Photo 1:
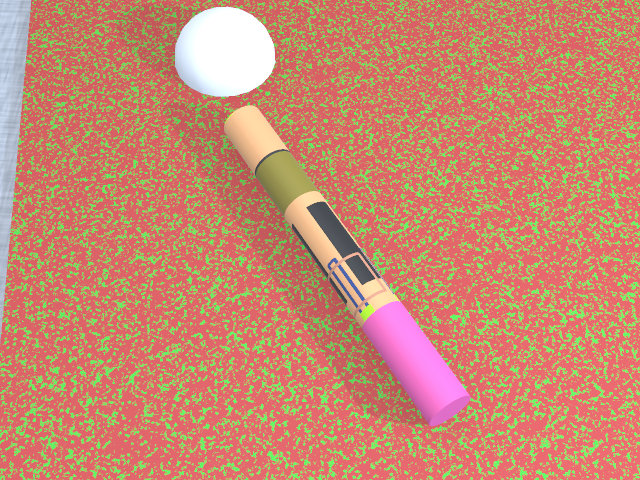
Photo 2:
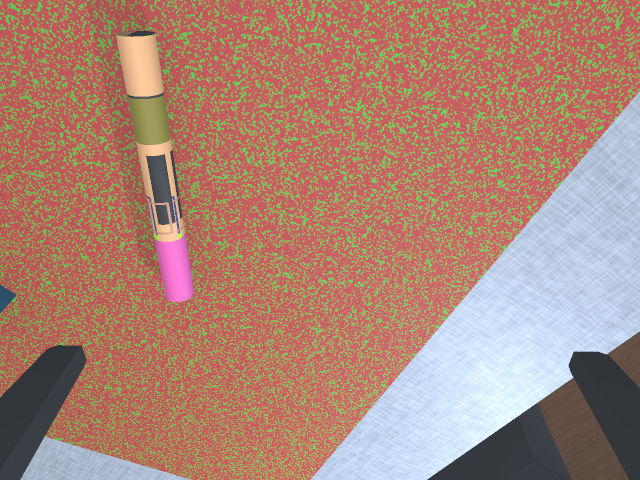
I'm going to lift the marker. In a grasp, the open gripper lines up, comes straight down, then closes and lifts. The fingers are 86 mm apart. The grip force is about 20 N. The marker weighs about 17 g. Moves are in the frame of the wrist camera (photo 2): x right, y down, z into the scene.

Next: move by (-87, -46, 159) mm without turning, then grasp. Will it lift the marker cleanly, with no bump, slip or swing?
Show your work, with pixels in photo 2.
Open fingertips: (66, 188) and (235, 189)
Their height above the table: 8 mm
Way in: clear.
The fingers overlap it by 8 mm from their tips.
Width at the pads: 15 mm
Once gripped, the pads press on it head-on.
Weight: about 17 g
Center of mass: (161, 183), 3 mm horizontally from the middle of where it's gripped
The pads can hold that.
Answer: Yes
